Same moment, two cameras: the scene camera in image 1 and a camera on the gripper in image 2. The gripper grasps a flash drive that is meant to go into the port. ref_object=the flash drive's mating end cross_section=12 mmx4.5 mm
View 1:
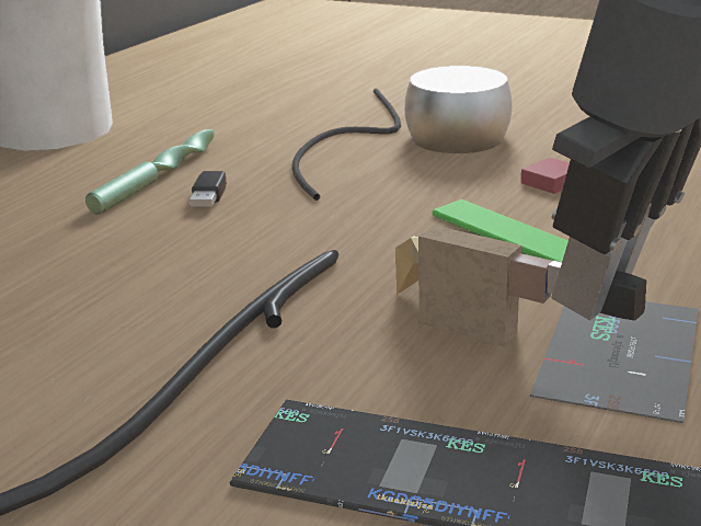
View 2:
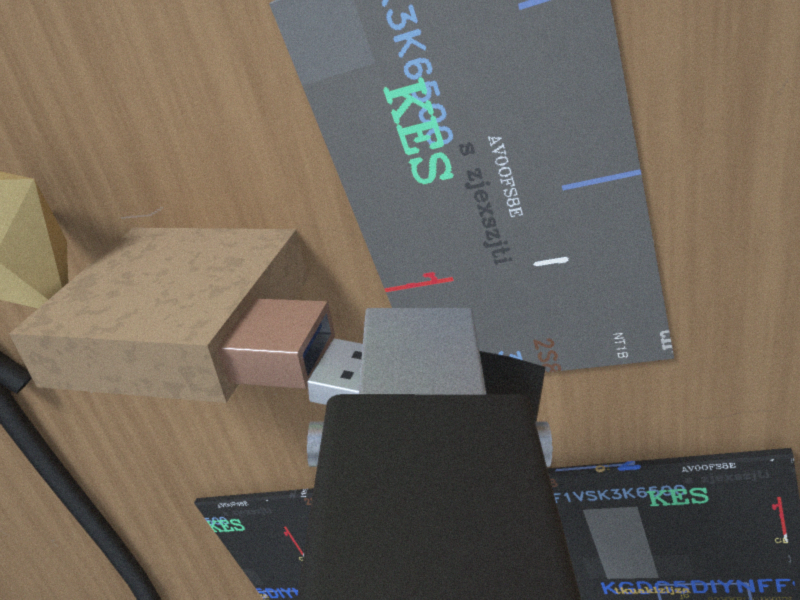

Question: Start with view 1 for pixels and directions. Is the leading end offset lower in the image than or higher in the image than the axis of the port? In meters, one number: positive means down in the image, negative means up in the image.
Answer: -0.002
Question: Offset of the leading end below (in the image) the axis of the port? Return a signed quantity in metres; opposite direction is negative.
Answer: -0.002
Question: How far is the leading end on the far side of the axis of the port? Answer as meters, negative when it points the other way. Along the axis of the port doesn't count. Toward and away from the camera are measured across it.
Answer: -0.004
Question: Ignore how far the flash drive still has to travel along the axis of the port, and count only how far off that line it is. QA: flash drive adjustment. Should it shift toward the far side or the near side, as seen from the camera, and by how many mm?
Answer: Far side, 4 mm
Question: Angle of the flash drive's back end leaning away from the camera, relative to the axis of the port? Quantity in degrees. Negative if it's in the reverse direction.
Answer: -7
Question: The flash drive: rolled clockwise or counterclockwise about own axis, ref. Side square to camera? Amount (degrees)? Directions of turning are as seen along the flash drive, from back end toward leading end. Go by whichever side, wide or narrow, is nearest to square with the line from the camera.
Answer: Counterclockwise, 29°
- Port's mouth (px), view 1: (548, 282)
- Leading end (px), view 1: (550, 276)
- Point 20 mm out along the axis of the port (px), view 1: (598, 294)
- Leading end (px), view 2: (321, 368)
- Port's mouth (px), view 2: (317, 343)
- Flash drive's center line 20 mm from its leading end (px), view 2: (435, 391)
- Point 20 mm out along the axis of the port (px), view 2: (430, 350)
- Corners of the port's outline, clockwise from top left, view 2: (326, 312), (331, 334), (307, 377), (302, 354)
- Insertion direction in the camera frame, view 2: [-0.96, -0.04, 0.26]
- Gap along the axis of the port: 0.002 m
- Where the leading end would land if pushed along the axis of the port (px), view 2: (312, 368)
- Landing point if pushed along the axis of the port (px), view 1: (546, 275)
